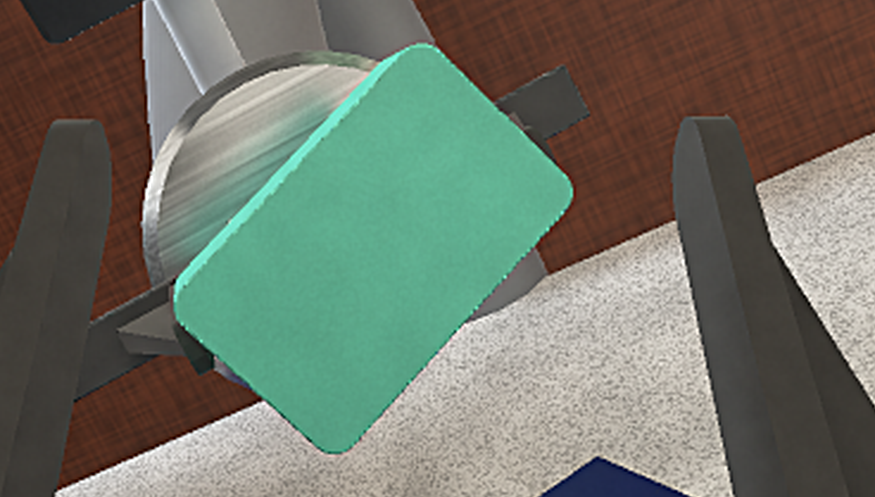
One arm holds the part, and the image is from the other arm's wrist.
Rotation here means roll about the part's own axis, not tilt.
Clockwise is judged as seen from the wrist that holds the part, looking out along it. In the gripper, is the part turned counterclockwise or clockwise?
clockwise
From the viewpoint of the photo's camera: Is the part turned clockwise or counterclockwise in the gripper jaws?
counterclockwise
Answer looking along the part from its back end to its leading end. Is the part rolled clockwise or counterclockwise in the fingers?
clockwise
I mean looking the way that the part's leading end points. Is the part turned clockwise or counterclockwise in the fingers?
clockwise
